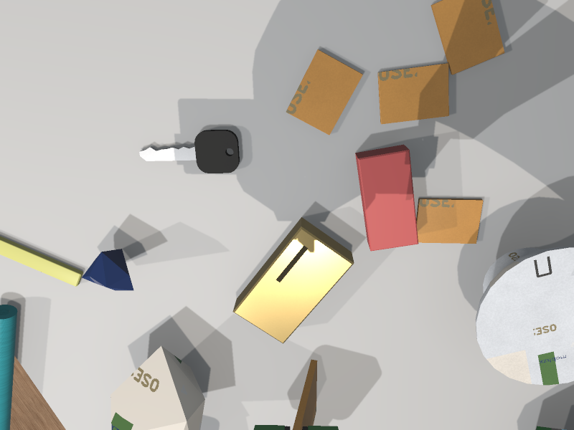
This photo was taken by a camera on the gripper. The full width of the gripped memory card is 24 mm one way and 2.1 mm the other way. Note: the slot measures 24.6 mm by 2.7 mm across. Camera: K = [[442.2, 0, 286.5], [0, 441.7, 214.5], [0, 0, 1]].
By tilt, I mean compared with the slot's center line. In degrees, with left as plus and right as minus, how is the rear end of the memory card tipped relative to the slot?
+11°
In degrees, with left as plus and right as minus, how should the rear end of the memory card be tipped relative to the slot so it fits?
-11°
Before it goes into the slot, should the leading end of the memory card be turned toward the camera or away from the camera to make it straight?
away
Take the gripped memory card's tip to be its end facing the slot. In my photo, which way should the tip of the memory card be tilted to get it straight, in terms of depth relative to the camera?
Away from the camera
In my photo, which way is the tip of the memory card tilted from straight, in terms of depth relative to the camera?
Toward the camera
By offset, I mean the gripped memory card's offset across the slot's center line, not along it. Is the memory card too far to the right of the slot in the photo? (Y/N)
Y
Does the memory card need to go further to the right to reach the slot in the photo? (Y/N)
N
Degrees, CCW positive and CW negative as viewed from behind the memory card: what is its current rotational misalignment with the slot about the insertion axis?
36°
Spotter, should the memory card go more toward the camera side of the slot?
Yes
